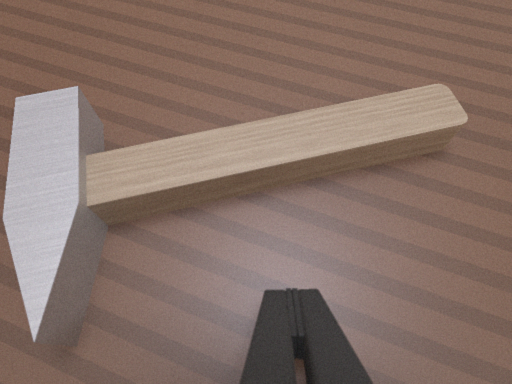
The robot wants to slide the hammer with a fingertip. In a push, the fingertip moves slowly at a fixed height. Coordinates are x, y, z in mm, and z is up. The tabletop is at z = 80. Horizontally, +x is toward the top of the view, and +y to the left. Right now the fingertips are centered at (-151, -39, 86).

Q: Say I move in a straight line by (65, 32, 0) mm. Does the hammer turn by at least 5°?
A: Yes

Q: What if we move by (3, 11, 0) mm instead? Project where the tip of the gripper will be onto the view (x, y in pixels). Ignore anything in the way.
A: (257, 291)
